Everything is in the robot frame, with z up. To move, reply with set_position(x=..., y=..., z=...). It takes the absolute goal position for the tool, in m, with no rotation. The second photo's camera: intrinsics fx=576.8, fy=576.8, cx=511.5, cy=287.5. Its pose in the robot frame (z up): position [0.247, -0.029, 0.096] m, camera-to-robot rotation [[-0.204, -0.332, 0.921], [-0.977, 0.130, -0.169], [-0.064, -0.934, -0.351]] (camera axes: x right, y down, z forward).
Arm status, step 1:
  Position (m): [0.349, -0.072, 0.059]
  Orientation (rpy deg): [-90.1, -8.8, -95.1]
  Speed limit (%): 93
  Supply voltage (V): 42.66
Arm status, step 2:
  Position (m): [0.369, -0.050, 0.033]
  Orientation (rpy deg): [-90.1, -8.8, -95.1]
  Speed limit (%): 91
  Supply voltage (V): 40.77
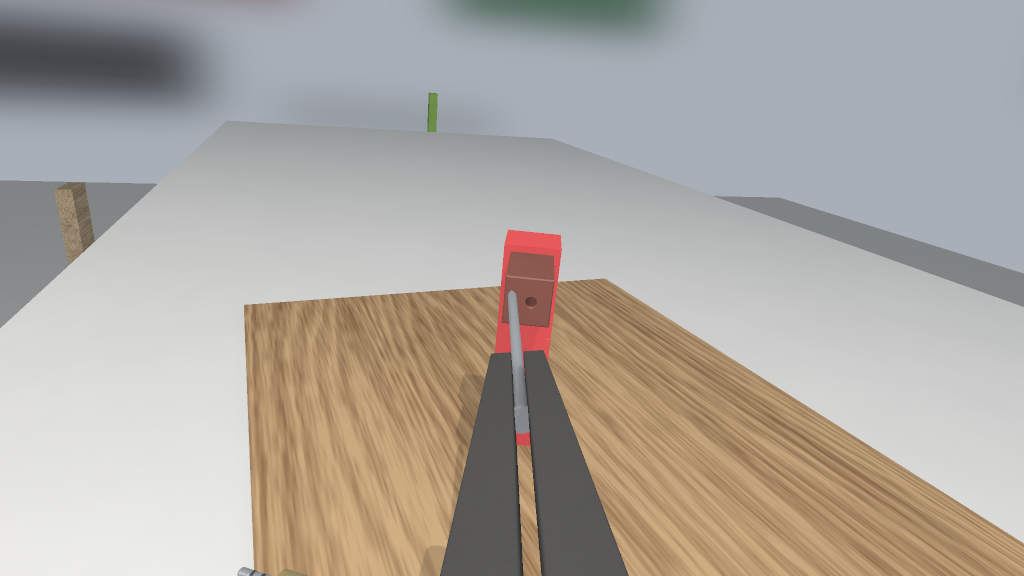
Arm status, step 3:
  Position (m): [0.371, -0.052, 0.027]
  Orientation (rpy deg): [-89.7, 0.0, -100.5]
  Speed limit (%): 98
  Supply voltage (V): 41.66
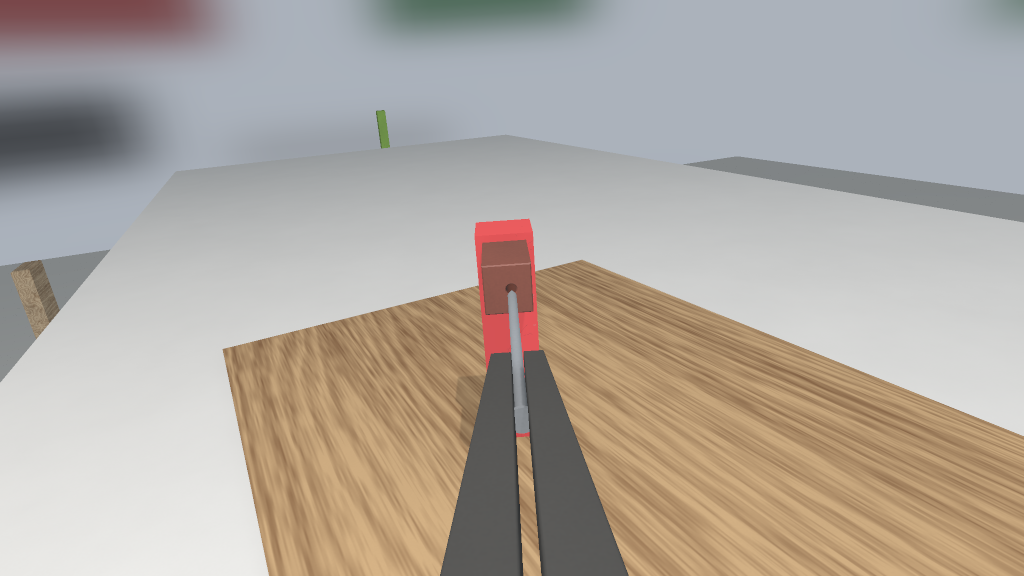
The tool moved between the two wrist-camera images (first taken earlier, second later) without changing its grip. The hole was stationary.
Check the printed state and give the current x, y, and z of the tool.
[0.371, -0.052, 0.027]

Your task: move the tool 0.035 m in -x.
set_position(x=0.336, y=-0.052, z=0.027)

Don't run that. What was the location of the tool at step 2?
[0.369, -0.050, 0.033]

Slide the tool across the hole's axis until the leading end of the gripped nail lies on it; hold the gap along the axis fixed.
set_position(x=0.371, y=-0.052, z=0.027)
